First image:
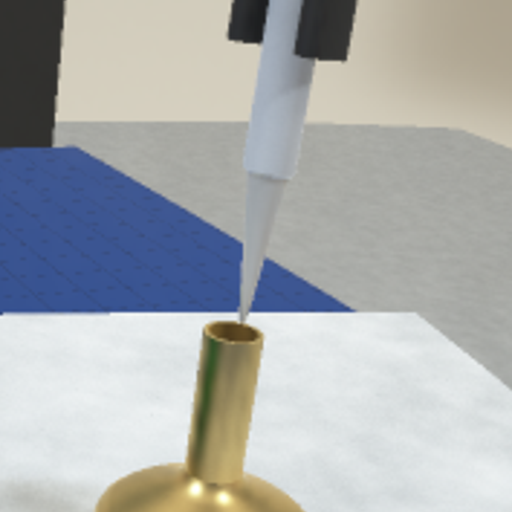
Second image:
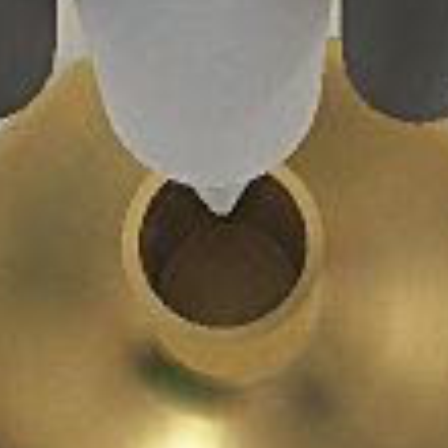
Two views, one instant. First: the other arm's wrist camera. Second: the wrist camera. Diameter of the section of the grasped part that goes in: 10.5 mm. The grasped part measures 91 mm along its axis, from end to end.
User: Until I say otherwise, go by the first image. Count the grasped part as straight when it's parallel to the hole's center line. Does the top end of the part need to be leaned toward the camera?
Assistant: Yes
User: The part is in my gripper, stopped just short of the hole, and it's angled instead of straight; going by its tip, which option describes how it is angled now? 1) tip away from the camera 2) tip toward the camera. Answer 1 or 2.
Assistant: 2
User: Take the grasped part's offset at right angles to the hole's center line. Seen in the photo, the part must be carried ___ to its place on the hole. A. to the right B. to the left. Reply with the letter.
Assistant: B
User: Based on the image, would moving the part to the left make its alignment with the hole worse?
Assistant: No
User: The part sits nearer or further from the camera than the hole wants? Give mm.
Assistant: Further, 3 mm.
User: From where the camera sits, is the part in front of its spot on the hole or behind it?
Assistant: behind
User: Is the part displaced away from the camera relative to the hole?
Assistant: Yes
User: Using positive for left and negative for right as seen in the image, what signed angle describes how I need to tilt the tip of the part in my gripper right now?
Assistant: -2°
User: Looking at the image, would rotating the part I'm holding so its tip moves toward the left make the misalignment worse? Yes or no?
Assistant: Yes
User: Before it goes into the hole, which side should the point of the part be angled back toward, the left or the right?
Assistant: It should be angled back toward the right.
